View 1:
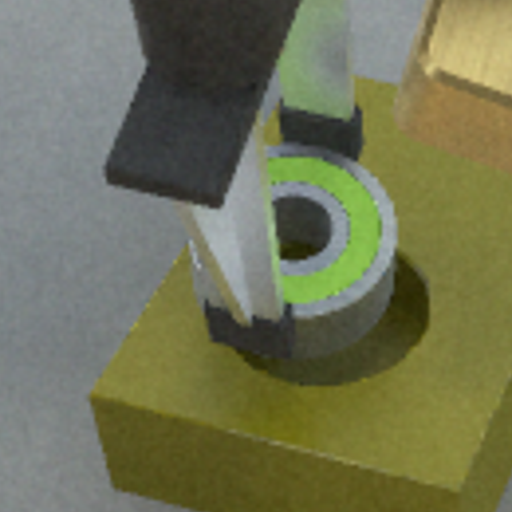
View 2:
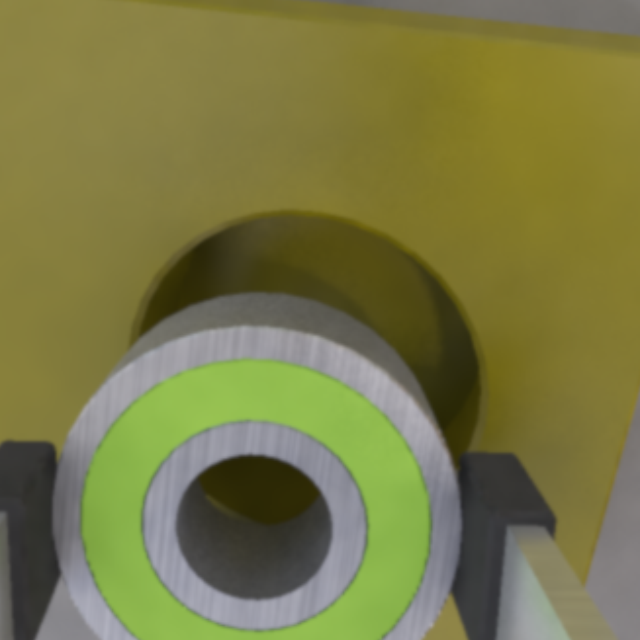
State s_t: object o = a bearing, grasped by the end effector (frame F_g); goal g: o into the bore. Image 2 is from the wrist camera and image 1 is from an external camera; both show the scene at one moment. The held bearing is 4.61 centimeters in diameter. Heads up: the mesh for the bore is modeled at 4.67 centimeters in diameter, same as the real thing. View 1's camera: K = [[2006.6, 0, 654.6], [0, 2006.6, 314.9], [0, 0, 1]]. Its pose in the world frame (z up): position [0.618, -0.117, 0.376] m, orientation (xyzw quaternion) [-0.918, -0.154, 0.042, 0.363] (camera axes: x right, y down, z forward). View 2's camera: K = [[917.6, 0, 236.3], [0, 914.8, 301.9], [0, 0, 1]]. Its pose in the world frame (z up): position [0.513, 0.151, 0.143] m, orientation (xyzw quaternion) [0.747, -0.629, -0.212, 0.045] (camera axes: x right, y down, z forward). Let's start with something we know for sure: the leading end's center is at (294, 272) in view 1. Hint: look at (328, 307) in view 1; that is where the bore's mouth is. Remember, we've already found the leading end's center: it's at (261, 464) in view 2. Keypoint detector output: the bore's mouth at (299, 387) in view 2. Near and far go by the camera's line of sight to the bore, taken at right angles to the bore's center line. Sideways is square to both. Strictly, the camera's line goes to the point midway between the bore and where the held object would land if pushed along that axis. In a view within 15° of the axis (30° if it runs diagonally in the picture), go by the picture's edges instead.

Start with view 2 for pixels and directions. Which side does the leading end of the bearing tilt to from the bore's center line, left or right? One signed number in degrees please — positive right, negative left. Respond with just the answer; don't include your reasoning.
-7
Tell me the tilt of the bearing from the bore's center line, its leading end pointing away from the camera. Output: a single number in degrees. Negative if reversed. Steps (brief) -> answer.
Leading end at (261, 464)
10 mm back along its center line: (257, 494)
If it were straight, that would be at (242, 504)
The difference has a component of 14.3 px toward the camera
At about 6.87 px/mm, that's 14.3 / 6.87 = 2.1 mm
Its tail end leans asin(2.1 / 10) = 12° that way, so its leading end points away from the camera
=> 12
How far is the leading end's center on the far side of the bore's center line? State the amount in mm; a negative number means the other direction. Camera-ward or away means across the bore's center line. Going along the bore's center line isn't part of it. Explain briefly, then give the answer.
View 2: leading end at (261, 464), bore at (299, 387)
View 1: leading end at (294, 272), bore at (328, 307)
Let g be the gap along the axis, d the offset away from view 2's camera, and s the offset to the right in view 2
s ≈ -0.1 mm
In view 2 it looks 11.2 mm out along the axis: 0.46 g + 0.89 d = 11.2
In view 1 it looks 8.9 mm out along the axis: 0.69 g + 0.5 d - 0.52 s = 8.9
Solving: g = 5.9 mm, d = 9.5 mm
=> 9.5
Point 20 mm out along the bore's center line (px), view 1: (321, 246)
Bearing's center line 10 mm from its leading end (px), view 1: (293, 250)
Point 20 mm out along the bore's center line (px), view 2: (264, 461)
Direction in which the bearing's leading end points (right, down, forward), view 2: [0.07, -0.20, 0.98]
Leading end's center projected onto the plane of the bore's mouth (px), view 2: (271, 443)
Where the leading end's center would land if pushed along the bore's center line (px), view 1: (296, 289)
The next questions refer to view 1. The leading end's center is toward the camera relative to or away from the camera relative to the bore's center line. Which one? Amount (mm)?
6.9 mm away
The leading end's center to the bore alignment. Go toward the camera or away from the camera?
Toward
